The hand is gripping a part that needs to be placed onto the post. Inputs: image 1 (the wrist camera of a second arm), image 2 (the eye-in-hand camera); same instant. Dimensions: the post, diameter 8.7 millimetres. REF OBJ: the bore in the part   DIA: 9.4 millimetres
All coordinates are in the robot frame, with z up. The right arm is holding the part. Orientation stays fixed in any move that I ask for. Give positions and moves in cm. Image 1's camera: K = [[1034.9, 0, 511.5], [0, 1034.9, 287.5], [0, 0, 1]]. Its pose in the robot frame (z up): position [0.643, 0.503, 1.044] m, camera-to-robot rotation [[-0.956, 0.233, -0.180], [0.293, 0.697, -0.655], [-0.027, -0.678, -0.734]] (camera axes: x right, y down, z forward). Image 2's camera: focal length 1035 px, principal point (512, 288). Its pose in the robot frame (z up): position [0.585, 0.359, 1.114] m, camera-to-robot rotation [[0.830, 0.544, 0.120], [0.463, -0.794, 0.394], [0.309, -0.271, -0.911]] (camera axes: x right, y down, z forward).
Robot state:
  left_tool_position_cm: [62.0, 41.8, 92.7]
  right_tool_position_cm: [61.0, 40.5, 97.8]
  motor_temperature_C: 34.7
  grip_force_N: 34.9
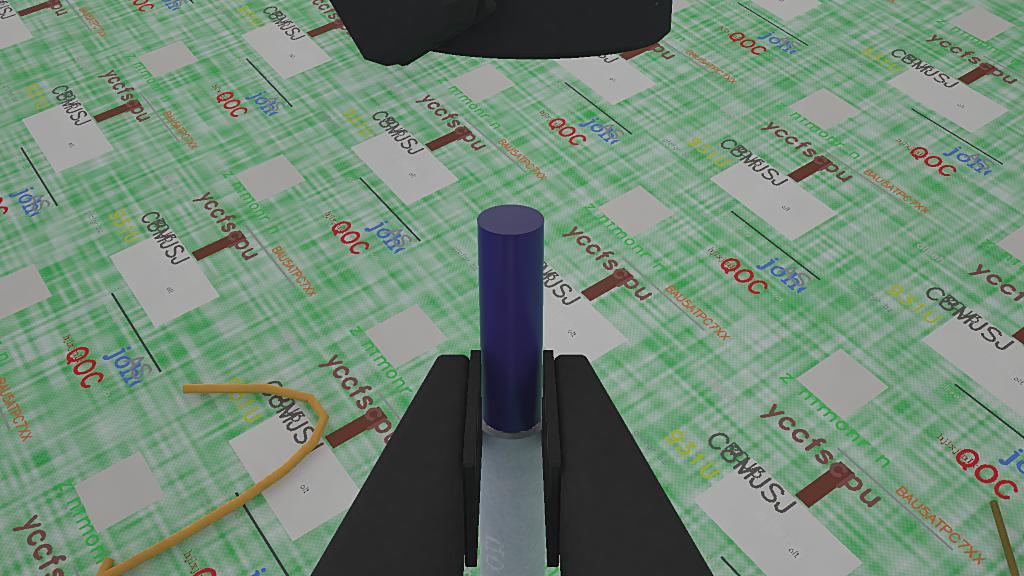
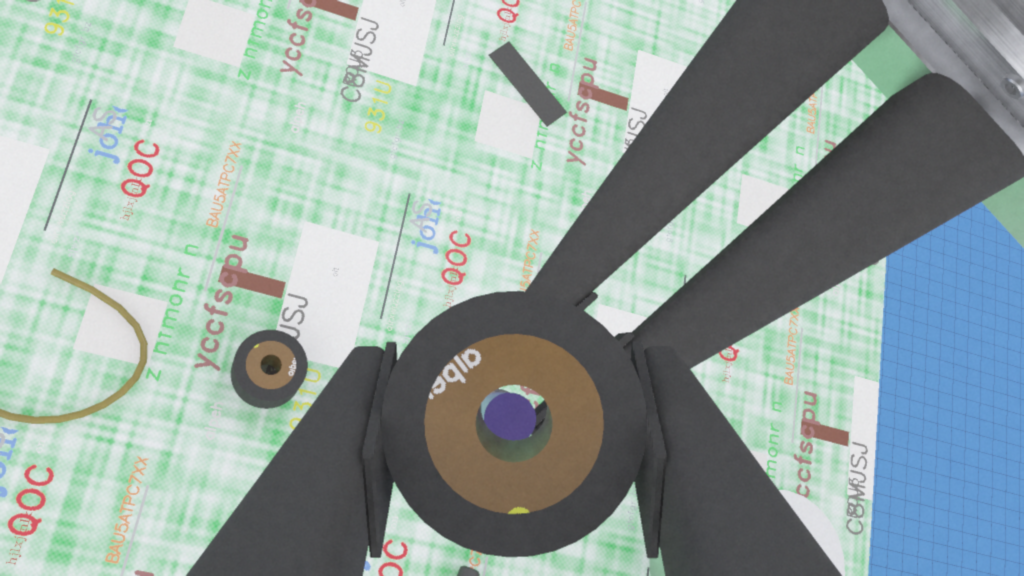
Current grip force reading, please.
34.9 N

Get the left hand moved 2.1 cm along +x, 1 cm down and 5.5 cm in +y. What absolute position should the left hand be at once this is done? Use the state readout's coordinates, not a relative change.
[64.1, 47.3, 91.7]
